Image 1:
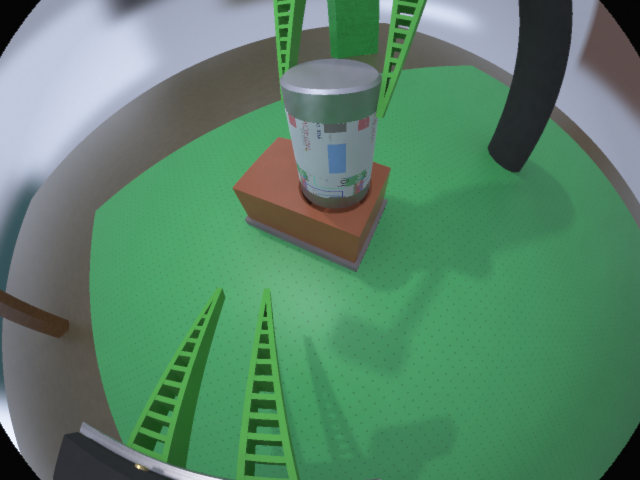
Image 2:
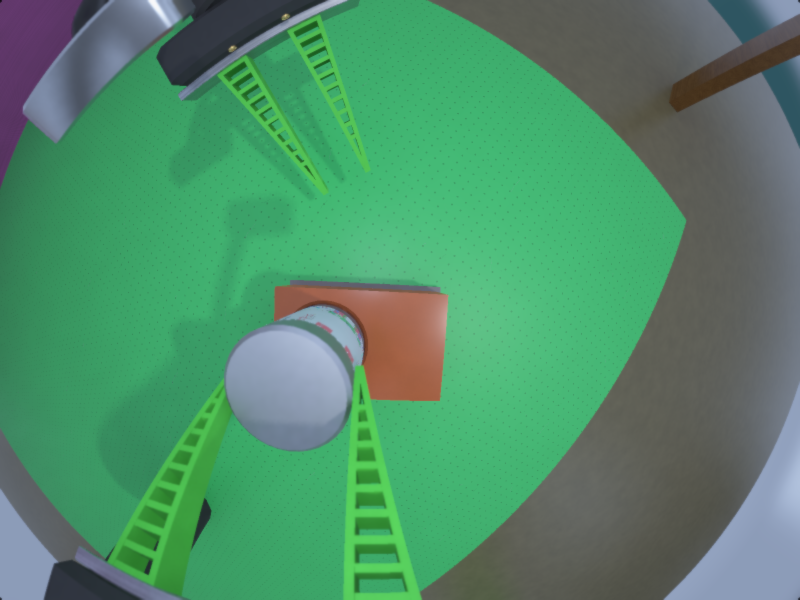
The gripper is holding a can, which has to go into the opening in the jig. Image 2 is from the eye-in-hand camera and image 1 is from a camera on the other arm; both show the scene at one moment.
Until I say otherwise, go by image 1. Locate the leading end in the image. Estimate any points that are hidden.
[335, 182]
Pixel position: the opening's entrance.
[335, 183]
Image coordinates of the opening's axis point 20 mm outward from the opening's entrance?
[334, 166]
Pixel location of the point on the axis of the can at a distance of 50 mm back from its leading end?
[333, 133]
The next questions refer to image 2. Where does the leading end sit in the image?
[324, 344]
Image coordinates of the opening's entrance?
[324, 344]
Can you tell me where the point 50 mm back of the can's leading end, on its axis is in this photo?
[307, 364]
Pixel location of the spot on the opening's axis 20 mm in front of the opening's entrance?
[318, 351]
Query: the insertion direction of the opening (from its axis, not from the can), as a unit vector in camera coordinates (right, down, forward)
[-0.06, -0.07, 1.00]
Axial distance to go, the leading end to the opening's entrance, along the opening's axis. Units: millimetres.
1.0 mm
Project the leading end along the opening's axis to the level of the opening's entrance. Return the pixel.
[324, 344]
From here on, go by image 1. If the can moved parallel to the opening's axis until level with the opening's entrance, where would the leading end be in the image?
[335, 183]
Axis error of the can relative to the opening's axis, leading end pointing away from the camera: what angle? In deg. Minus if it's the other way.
0
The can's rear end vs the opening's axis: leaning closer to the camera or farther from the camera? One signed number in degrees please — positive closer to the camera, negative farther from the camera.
0
